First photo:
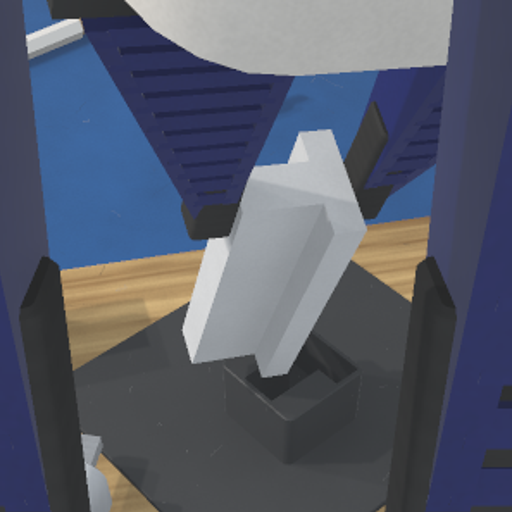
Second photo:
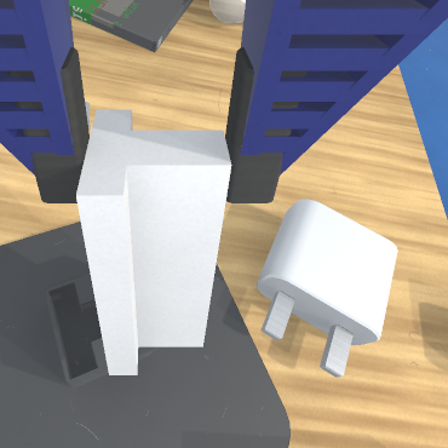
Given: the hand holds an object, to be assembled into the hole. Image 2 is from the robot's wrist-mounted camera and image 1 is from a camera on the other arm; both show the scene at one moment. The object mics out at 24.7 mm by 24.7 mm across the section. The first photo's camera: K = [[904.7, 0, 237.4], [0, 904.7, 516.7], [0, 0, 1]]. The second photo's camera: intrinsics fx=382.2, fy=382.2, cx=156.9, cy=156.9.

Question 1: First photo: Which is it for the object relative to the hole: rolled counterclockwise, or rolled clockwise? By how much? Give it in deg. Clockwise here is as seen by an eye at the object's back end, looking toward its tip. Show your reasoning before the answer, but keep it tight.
Across its tip, its midline runs from x=187, y=346 to x=274, y=333
Matched to the hole, that would run from x=195, y=362 to x=265, y=318
So it's rolled about 23° clockwise
=> clockwise, 23°
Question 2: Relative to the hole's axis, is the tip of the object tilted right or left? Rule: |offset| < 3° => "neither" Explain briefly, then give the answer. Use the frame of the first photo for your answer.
Tip at x=231, y=339
50 mm back along its center line: x=276, y=226
If it were straight, that would be at x=225, y=177
The difference has a component of 51.9 px right
At about 4.57 px/mm, that's 51.9 / 4.57 = 11.4 mm
Its back end leans asin(11.4 / 50) = 13° that way, so its tip points left
=> left
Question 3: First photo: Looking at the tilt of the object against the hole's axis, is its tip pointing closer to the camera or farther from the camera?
farther
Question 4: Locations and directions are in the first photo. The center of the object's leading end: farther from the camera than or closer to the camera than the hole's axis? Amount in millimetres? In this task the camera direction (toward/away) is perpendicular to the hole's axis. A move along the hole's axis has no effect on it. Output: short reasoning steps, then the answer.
Tip at x=231, y=339, hole at x=292, y=366
Gap along the axis ≈ 11.3 mm
Pushed straight in, it lands at x=232, y=369
Its miss has a component of 2.9 px closer to the camera
Scale that way ≈ 2.66 px/mm
Offset = 2.9 / 2.66 = 1.1 mm
=> closer, 1.1 mm
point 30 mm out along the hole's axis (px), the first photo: x=296, y=282
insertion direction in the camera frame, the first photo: [0.02, 0.56, 0.83]
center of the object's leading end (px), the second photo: x=157, y=328
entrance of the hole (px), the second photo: x=100, y=317
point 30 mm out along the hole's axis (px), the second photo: x=101, y=293
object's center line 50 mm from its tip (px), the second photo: x=157, y=202
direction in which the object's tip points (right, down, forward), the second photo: [0.00, 0.78, 0.62]
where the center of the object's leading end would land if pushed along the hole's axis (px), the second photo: x=152, y=334
